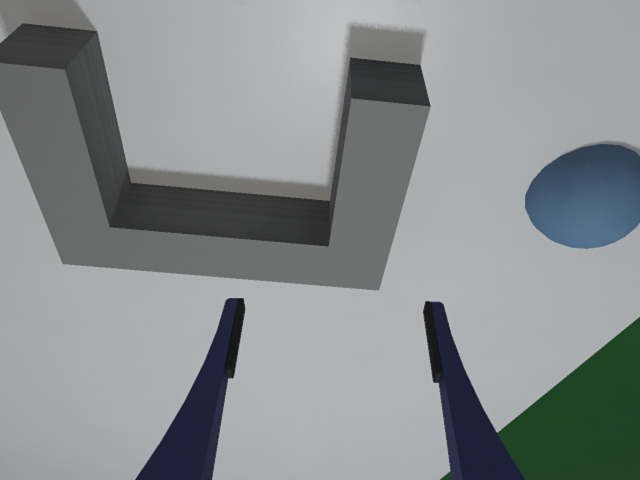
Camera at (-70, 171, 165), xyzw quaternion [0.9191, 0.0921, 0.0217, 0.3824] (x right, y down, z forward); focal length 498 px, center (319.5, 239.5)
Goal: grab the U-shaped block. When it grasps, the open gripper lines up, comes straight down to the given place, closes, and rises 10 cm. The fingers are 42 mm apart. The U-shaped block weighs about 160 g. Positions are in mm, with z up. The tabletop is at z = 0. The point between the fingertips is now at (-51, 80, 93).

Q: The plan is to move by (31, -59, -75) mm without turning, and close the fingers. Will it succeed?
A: No.
